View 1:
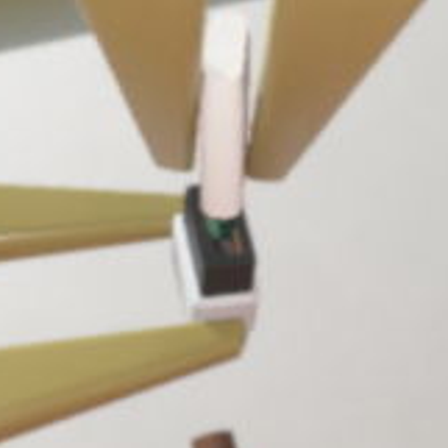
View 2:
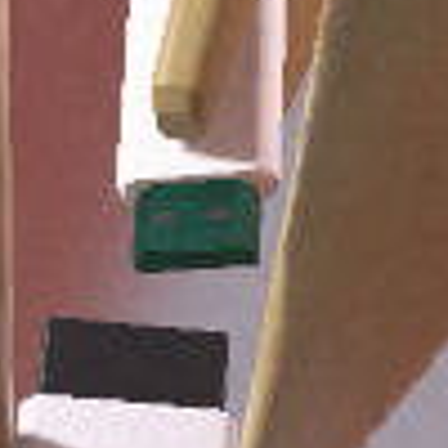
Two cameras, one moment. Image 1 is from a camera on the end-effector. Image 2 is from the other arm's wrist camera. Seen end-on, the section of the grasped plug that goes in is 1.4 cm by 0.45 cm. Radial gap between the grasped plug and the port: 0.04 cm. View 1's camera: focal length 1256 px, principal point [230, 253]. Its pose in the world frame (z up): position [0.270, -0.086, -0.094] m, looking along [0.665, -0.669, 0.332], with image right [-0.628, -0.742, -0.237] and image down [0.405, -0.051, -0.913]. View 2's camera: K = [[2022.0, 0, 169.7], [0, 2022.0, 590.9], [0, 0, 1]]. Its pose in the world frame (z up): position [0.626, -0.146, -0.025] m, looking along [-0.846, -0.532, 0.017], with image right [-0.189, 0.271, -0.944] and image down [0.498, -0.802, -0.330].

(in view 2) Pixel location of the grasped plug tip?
[193, 260]
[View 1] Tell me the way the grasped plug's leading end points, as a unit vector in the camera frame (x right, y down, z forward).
[-0.01, 0.59, 0.81]
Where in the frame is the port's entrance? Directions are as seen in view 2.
[134, 350]
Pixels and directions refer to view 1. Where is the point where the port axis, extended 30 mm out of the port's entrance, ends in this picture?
[233, 117]
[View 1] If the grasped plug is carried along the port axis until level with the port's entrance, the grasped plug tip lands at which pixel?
[219, 247]
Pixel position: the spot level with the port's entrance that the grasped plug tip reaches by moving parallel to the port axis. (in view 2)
[186, 348]
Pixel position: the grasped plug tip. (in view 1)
[224, 210]
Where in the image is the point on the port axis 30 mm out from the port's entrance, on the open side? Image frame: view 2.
[154, 129]
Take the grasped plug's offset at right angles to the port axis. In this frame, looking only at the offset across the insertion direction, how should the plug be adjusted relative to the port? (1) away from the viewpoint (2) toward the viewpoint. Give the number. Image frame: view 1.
1
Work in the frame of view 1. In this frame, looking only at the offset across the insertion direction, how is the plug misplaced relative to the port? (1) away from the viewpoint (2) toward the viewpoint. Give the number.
2
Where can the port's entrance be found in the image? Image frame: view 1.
[220, 223]
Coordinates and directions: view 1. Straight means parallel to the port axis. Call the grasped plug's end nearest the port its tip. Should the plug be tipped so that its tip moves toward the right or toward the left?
Its tip should move toward the left.
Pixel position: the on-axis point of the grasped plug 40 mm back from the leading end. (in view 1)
[225, 50]
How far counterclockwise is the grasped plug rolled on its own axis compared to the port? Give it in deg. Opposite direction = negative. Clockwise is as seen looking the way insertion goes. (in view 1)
-16
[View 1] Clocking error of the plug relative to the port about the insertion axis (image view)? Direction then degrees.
CW 16 deg
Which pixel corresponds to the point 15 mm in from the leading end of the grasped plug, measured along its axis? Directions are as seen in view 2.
[199, 146]
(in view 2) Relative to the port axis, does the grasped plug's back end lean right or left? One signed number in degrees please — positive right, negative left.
-1
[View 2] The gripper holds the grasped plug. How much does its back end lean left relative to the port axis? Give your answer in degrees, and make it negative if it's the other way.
1
